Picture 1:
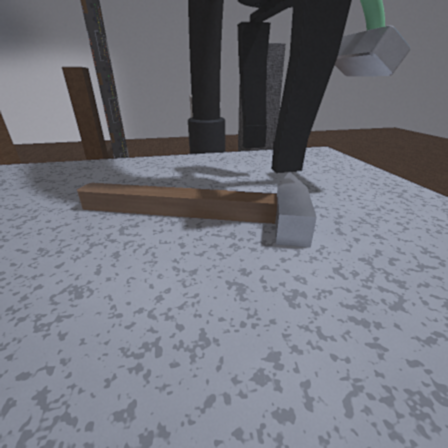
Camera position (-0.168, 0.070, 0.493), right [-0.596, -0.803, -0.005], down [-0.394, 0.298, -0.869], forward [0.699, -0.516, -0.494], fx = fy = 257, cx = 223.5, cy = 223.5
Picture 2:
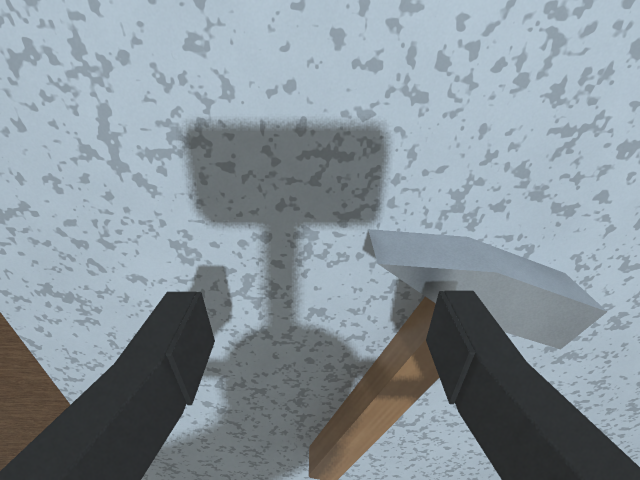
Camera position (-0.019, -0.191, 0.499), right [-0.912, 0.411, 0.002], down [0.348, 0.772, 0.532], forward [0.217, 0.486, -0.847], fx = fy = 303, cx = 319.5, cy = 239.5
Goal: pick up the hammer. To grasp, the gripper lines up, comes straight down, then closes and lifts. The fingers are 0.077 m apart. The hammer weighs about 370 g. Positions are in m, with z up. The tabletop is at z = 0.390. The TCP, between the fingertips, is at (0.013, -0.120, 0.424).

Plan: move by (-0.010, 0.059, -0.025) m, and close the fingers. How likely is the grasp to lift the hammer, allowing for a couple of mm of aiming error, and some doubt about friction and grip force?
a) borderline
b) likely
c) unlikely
b

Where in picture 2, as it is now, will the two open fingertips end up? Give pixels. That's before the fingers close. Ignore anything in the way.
(309, 350) and (461, 349)

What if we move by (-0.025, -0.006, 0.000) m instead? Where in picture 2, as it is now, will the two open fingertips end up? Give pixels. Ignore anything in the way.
(262, 282) and (504, 281)

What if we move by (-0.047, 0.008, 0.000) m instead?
(344, 290) and (581, 289)

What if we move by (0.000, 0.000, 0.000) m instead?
(209, 316) and (431, 315)

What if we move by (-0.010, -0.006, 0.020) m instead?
(205, 346) and (486, 345)

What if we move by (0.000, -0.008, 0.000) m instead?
(195, 302) and (426, 301)

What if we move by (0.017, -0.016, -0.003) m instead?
(143, 295) and (368, 294)
